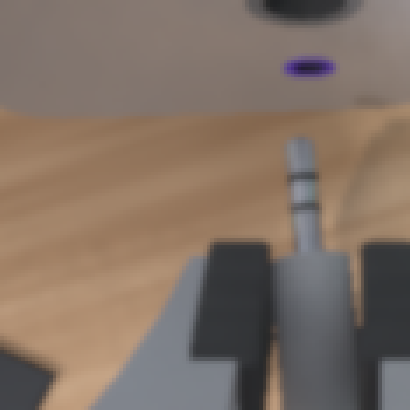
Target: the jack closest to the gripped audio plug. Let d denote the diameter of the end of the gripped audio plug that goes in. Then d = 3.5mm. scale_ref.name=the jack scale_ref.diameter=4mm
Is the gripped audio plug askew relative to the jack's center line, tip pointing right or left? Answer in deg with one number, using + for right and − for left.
-3.6
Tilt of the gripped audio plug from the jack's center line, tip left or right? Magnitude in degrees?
Left, 3.6 degrees
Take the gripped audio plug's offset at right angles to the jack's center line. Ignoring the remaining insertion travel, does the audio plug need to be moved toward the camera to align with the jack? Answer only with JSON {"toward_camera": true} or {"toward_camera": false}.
{"toward_camera": true}
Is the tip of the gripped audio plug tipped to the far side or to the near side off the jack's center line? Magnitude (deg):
Near side, 0.6 degrees
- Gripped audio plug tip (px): (299, 140)
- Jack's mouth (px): (309, 67)
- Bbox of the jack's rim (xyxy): [292, 60, 327, 73]
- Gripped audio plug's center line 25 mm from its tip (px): (319, 360)
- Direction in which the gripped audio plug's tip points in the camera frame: [-0.10, -0.96, 0.27]
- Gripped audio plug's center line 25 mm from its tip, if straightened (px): (304, 360)
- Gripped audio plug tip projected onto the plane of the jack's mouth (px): (297, 73)
